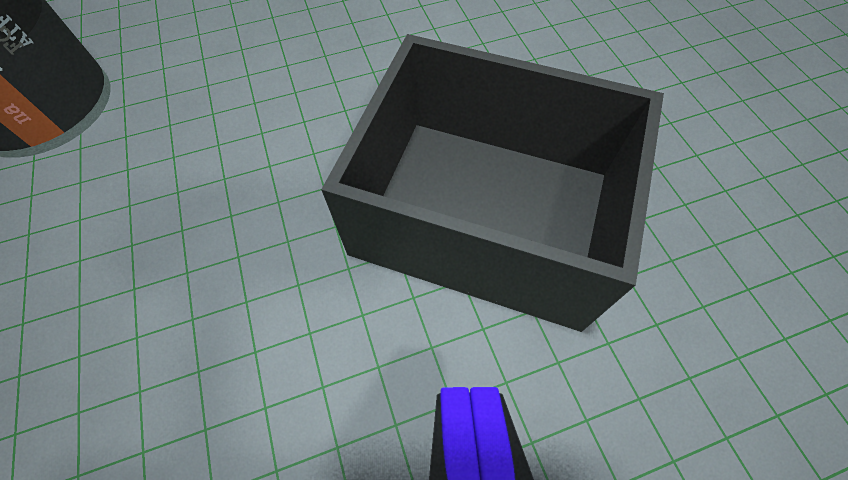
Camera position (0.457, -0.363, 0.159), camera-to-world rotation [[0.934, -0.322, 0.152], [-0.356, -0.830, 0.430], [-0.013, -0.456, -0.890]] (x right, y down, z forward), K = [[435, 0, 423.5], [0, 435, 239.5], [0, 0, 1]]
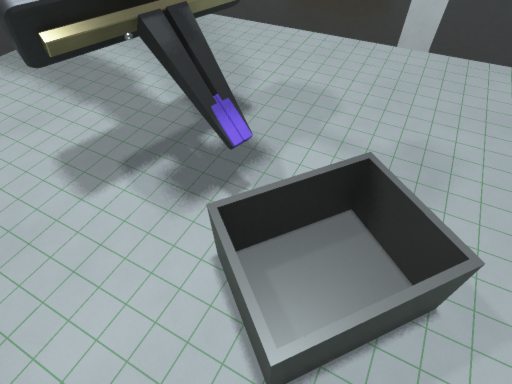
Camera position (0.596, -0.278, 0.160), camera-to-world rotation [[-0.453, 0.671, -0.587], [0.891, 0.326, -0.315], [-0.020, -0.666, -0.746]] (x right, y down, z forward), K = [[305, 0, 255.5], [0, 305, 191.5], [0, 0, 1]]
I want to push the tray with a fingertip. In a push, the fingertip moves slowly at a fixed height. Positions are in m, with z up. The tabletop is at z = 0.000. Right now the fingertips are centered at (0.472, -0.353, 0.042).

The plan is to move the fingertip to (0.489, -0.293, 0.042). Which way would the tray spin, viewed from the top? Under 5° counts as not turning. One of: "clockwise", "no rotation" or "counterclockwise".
clockwise

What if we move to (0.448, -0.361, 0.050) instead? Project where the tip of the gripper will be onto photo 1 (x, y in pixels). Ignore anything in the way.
(389, 465)

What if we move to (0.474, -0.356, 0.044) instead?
(483, 406)
